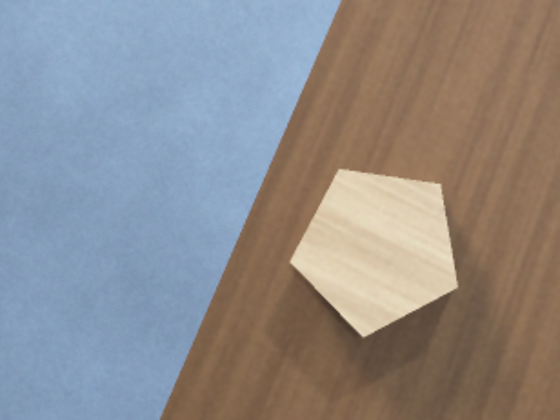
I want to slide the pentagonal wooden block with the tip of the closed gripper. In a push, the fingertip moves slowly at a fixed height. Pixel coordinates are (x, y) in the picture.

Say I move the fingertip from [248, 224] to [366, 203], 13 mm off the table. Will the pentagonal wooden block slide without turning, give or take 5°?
No
